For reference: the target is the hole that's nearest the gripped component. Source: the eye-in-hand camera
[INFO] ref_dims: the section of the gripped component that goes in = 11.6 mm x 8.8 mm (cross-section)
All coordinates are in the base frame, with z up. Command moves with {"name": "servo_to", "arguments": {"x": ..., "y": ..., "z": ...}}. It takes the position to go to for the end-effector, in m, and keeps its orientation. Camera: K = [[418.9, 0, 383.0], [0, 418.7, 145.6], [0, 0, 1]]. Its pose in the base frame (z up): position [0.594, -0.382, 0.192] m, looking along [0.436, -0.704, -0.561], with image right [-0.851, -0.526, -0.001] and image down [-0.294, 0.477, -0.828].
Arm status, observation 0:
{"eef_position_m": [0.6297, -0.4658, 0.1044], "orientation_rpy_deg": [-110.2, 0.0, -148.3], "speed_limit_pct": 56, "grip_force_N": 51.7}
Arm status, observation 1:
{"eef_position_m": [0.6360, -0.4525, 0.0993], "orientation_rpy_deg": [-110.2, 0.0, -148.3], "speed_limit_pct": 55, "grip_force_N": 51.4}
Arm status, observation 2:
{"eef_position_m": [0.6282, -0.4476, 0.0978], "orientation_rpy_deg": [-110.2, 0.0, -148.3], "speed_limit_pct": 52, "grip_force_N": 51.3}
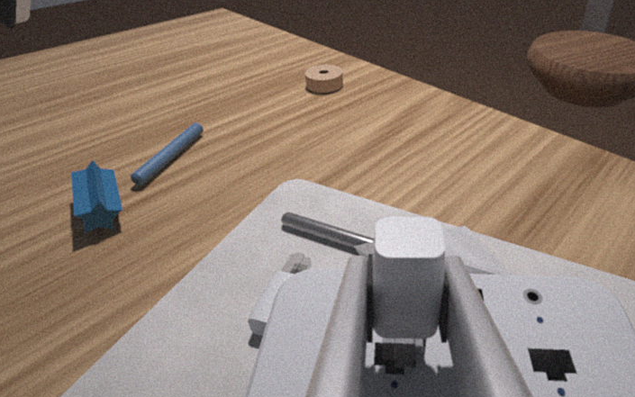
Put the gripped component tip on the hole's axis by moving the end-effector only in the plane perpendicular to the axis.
{"name": "servo_to", "arguments": {"x": 0.6298, "y": -0.4461, "z": 0.0978}}
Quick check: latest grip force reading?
51.3 N
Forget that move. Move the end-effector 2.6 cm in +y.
{"name": "servo_to", "arguments": {"x": 0.6282, "y": -0.4216, "z": 0.0978}}
